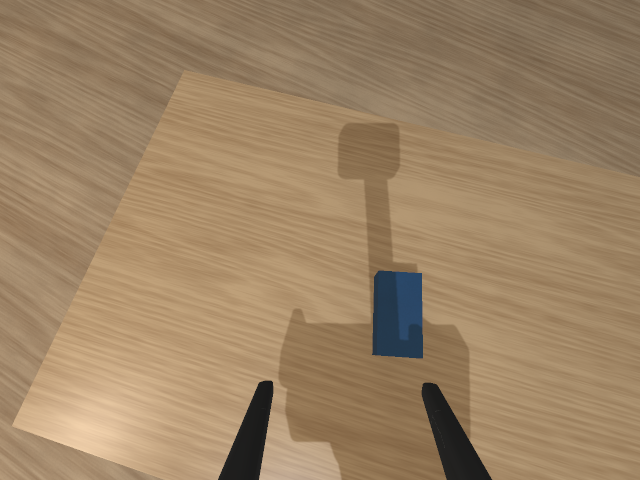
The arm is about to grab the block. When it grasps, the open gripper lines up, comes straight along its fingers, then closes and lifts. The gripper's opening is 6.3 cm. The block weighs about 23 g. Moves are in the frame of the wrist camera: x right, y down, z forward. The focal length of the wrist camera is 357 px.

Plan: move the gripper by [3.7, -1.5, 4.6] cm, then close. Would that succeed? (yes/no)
no
